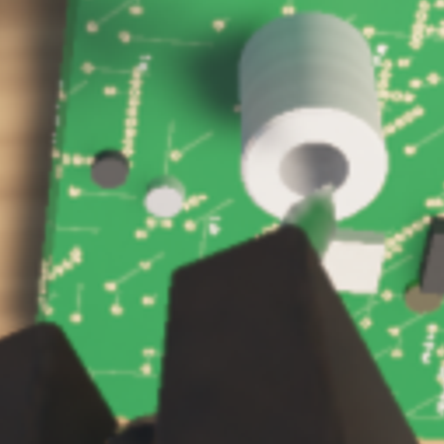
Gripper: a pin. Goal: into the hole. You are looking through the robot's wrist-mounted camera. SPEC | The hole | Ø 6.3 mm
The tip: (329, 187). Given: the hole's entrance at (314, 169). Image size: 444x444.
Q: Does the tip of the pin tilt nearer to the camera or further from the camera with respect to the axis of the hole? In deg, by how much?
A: 16° further
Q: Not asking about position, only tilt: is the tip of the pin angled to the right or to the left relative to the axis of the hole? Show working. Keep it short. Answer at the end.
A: Tip at (329, 187)
10 mm back along its center line: (298, 246)
If it were straight, that would be at (337, 276)
The difference has a component of 36.2 px to the left
At about 13.07 px/mm, that's 36.2 / 13.07 = 2.8 mm
Its tail end leans asin(2.8 / 10) = 16° that way, so its tip points to the right
=> right
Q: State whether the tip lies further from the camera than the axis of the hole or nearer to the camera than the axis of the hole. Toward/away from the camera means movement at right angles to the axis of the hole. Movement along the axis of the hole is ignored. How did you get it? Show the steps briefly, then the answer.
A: Tip at (329, 187), hole at (314, 169)
Gap along the axis ≈ 6.9 mm
Pushed straight in, it lands at (324, 132)
Its miss has a component of 36.1 px nearer to the camera
Scale that way ≈ 9.17 px/mm
Offset = 36.1 / 9.17 = 3.9 mm
=> nearer
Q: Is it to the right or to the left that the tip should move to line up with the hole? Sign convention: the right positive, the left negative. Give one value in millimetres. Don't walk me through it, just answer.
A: -1.2
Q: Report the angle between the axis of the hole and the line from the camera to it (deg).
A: 40
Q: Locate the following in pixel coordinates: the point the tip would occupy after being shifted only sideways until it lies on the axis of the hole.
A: (318, 225)
